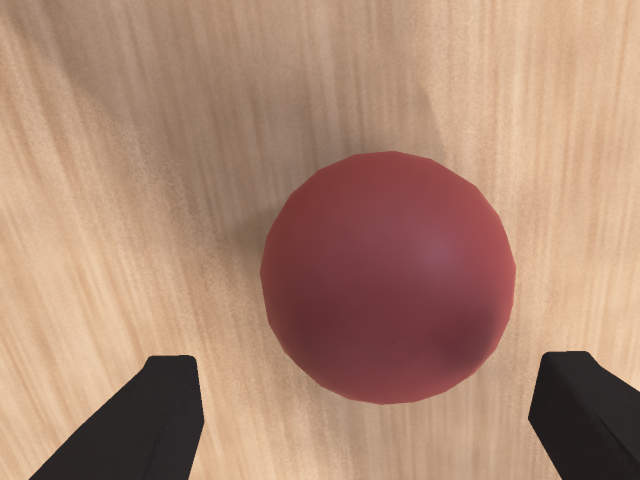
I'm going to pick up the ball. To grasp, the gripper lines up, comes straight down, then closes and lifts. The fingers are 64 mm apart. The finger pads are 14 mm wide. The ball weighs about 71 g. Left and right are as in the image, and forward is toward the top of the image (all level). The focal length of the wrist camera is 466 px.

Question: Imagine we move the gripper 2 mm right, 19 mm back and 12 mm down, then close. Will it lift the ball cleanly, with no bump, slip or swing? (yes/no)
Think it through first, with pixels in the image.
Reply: Open fingertips: [227, 420] and [503, 417]
Their height above the table: 51 mm
Way in: clear.
The fingers overlap it by 3 mm from their tips.
They meet a corner or a slope.
That's too steep for friction to hold.
Answer: no
